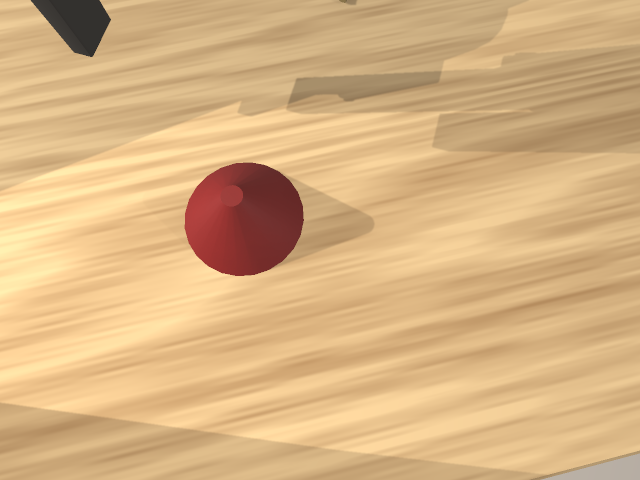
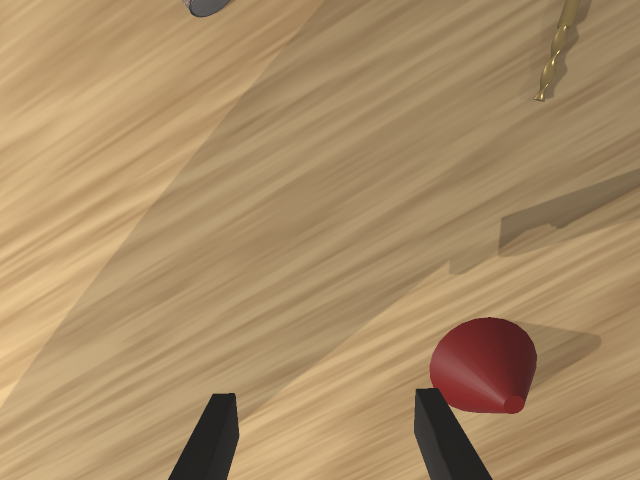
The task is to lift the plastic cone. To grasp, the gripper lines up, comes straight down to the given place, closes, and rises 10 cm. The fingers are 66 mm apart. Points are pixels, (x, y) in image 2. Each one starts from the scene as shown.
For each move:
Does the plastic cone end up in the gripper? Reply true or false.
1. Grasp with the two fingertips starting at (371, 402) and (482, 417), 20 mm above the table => false
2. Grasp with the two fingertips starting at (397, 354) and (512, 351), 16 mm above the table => false
